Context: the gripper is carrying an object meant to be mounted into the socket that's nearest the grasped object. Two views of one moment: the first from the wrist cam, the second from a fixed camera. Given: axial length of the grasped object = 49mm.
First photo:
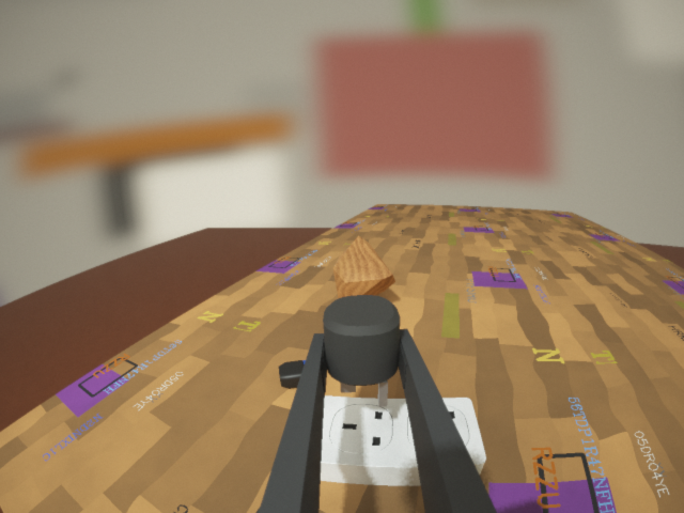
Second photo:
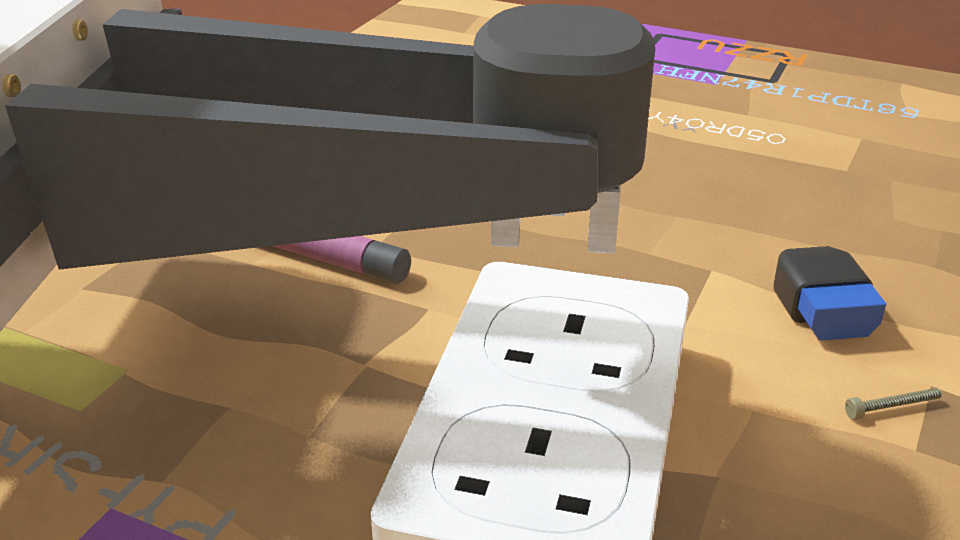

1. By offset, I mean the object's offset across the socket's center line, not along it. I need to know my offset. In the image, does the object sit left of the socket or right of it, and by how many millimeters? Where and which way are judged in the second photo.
Left of it, 5.0 mm
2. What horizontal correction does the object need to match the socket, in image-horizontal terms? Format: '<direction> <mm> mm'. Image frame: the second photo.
right 5.0 mm
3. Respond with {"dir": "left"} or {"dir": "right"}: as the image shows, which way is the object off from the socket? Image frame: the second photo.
{"dir": "left"}
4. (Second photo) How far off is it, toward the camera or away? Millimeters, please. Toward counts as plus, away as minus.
+0.7 mm
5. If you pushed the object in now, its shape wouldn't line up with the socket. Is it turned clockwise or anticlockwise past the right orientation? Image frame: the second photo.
It's turned anticlockwise past it.
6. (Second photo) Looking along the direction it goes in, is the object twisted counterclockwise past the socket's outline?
Yes.
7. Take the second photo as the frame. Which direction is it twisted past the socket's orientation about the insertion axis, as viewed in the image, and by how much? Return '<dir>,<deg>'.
counterclockwise,8
